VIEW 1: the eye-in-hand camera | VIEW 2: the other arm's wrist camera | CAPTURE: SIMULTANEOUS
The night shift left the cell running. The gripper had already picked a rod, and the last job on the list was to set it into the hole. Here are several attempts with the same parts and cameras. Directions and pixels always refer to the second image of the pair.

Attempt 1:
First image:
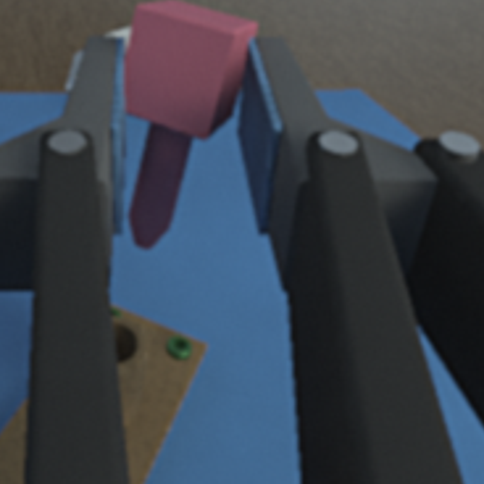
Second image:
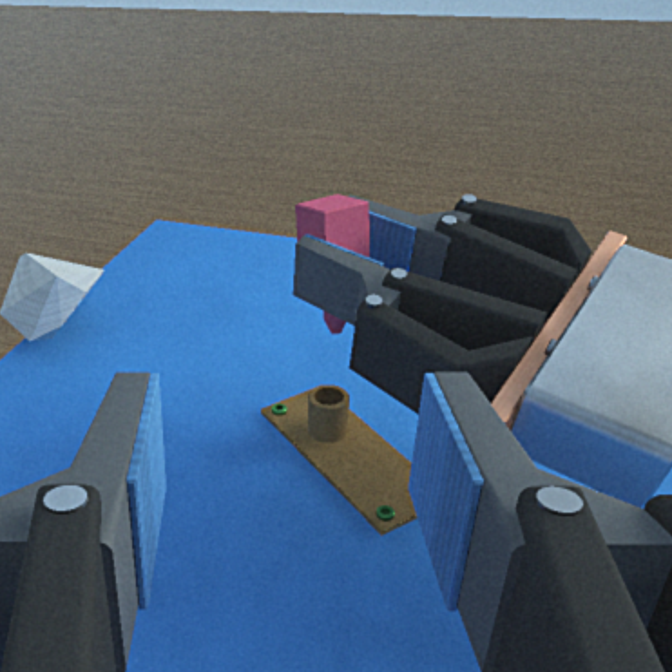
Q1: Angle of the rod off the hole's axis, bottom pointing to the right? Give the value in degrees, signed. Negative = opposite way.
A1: 3.9
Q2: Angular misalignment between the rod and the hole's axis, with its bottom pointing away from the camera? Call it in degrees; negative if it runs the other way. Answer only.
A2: -10.0
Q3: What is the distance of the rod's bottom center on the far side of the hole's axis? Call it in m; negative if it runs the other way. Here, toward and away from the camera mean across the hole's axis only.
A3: 0.004
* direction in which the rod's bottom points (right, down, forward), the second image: [0.10, 0.87, 0.49]

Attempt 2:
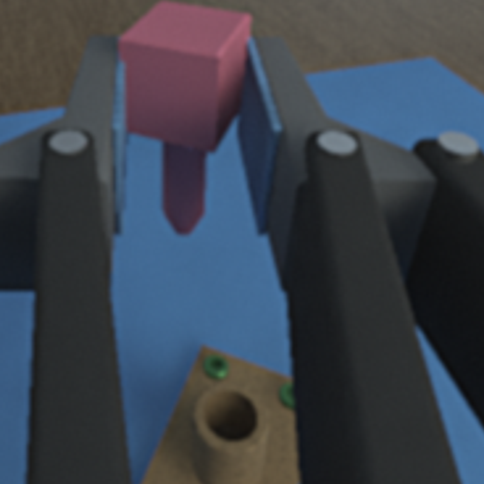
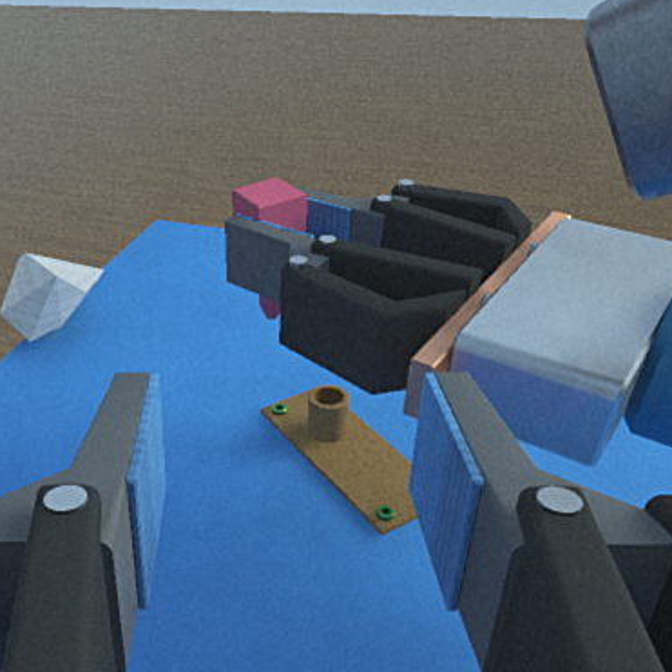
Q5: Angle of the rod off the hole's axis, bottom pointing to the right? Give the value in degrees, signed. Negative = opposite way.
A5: 0.0
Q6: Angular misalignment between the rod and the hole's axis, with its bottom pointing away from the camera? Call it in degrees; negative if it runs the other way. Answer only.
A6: 0.0
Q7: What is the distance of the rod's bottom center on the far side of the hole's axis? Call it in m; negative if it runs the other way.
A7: 0.002
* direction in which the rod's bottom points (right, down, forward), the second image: [0.06, 0.77, 0.64]

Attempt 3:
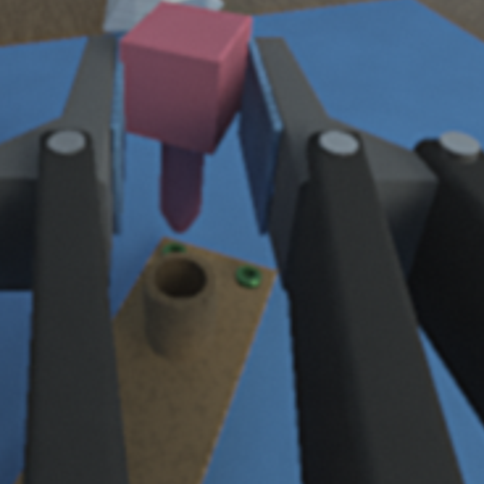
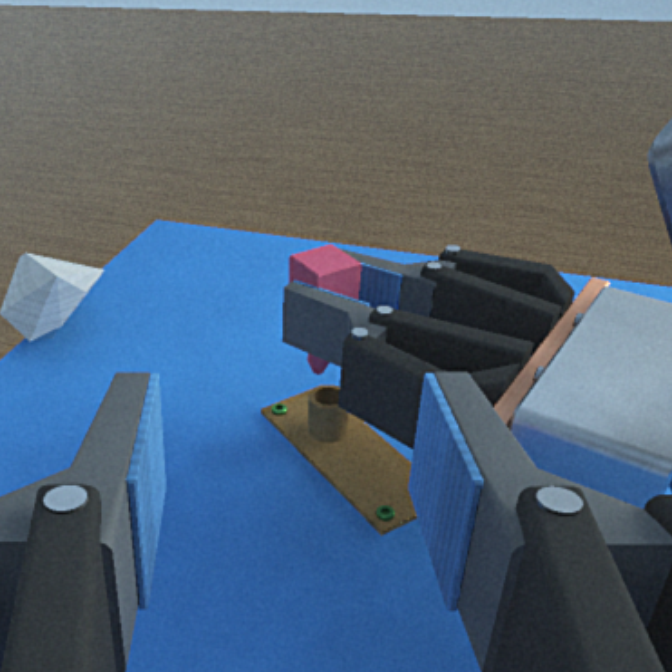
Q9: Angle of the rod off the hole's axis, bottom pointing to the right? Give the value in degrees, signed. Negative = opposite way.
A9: -2.0
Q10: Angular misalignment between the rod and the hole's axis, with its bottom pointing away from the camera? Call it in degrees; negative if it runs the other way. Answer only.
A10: -0.6
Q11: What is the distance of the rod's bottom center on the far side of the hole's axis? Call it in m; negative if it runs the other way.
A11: 0.002
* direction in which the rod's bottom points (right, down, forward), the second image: [0.02, 0.77, 0.64]

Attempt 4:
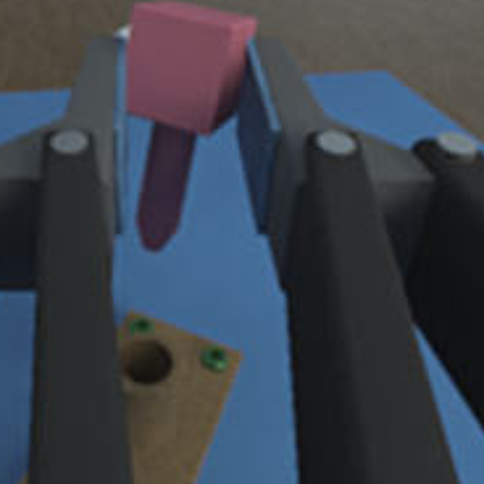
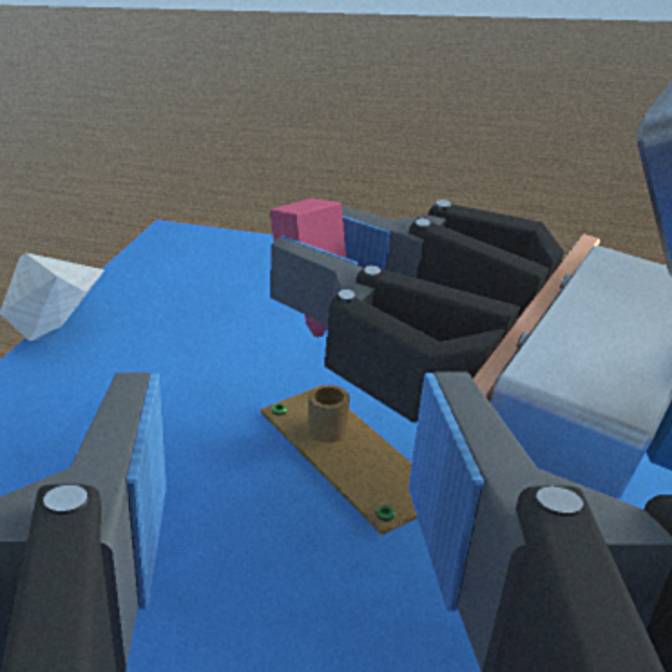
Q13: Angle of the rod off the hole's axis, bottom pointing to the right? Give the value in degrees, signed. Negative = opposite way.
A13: 7.1
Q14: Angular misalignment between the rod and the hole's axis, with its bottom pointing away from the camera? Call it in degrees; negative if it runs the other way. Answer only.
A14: -12.3
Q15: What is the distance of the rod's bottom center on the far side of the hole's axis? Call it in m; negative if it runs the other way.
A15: 0.002
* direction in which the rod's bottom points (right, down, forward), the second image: [0.16, 0.88, 0.45]
